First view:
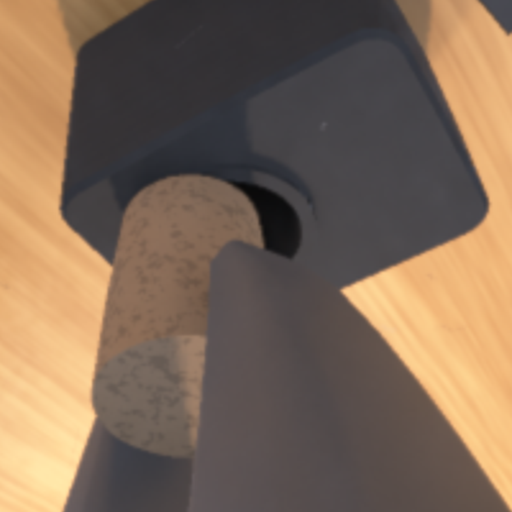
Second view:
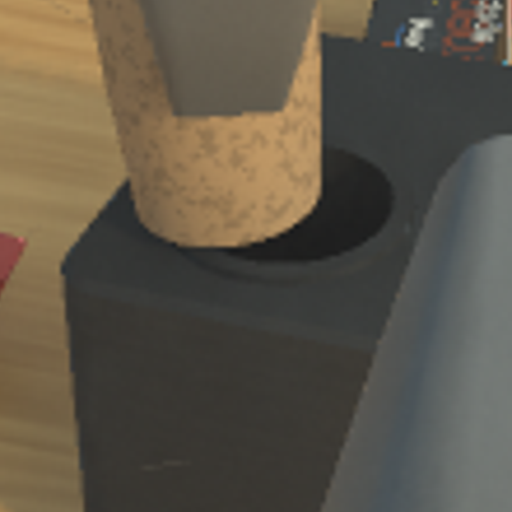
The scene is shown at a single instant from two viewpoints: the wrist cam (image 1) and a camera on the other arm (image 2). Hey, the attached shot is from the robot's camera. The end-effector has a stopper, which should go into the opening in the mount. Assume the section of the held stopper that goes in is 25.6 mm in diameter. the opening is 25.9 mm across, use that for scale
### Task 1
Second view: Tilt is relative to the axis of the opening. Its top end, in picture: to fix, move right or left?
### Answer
right

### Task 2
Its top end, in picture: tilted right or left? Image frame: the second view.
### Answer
left

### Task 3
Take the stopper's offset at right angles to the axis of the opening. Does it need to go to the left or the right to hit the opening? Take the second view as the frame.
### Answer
right
